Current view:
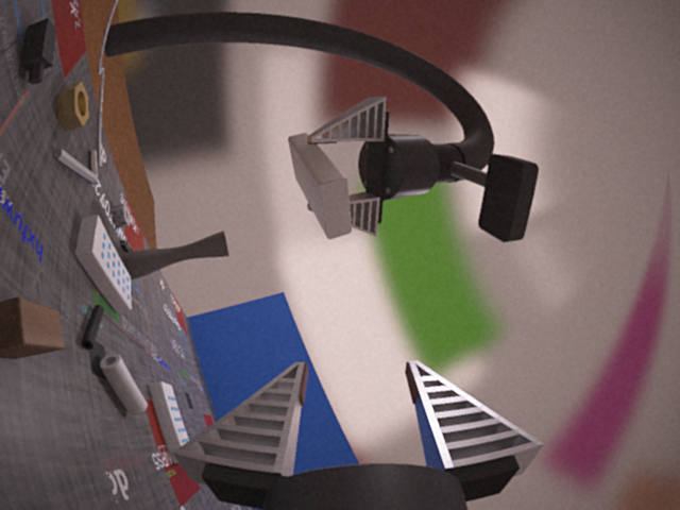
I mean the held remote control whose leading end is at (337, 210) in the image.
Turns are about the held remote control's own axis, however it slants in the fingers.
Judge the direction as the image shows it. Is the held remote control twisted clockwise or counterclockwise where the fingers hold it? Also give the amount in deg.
12.6° counterclockwise

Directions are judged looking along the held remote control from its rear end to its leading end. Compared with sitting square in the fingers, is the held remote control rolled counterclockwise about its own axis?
no

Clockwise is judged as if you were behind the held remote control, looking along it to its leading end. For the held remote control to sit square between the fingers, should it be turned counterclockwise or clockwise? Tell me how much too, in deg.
12.6° counterclockwise

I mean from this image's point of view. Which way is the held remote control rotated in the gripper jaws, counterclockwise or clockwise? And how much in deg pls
12.6° counterclockwise
